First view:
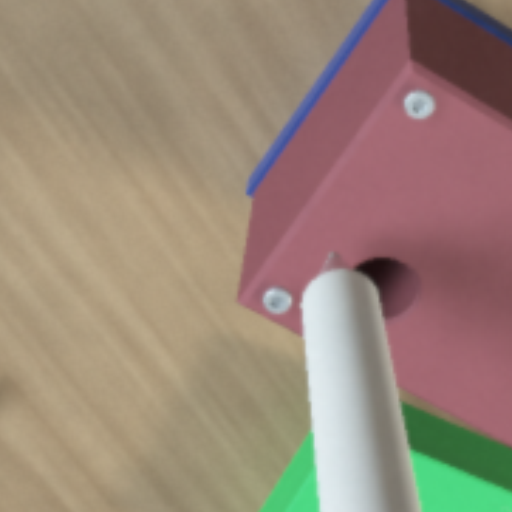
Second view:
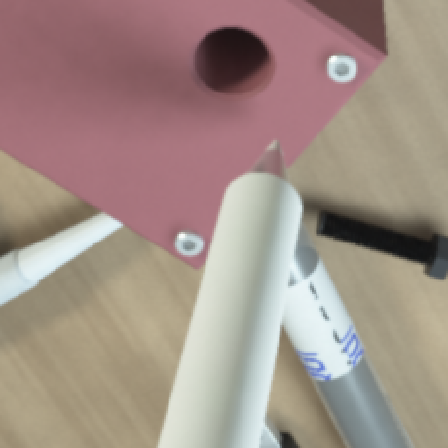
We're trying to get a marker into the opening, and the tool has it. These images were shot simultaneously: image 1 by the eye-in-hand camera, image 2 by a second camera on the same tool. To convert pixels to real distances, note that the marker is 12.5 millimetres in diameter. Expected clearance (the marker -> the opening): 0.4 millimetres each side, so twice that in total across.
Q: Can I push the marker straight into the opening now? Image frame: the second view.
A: No. Swing the marker's rear end 4.8 degrees right and 3.1 degrees to the near side, pivoting on its leading end. Move the marker 9 mm left and 11 mm to the near side. Then guide it straight in.
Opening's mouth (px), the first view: (381, 291)
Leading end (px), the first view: (333, 254)
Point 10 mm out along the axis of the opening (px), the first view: (382, 321)
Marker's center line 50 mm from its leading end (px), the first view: (357, 419)
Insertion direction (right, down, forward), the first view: [-0.08, -0.37, 0.92]
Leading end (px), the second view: (276, 143)
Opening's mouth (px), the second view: (231, 63)
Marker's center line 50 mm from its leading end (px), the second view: (230, 348)
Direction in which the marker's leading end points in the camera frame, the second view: [0.17, -0.49, 0.86]
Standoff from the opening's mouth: 6 mm
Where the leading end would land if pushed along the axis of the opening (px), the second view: (277, 124)
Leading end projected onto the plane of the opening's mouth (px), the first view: (334, 236)

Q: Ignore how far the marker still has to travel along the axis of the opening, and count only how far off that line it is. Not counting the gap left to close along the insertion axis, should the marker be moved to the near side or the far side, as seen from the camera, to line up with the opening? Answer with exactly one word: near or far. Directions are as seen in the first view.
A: far
